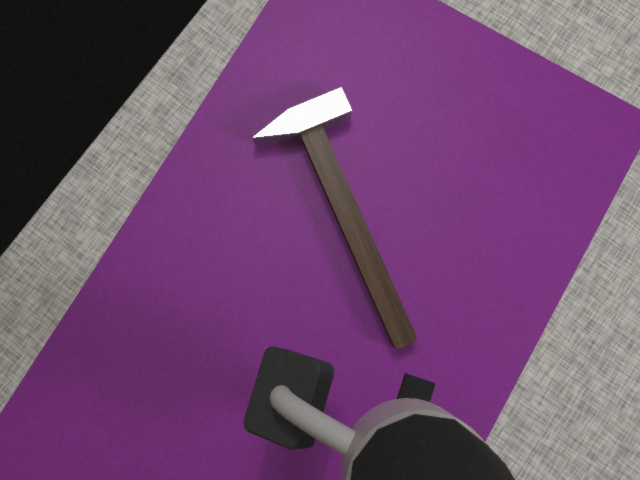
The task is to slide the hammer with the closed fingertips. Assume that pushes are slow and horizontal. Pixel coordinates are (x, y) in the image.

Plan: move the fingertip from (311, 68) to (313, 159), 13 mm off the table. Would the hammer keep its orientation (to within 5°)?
Yes.
